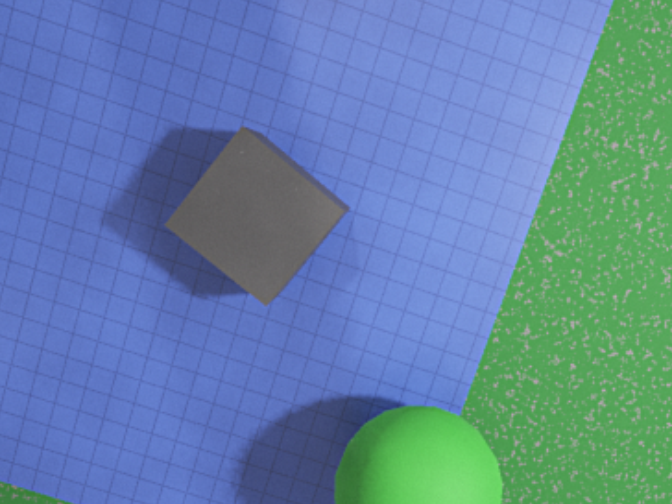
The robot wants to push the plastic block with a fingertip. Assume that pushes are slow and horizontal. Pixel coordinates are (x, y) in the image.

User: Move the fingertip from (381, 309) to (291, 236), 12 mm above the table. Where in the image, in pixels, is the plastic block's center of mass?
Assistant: (263, 215)

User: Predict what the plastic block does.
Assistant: It slides along with almost no turn.
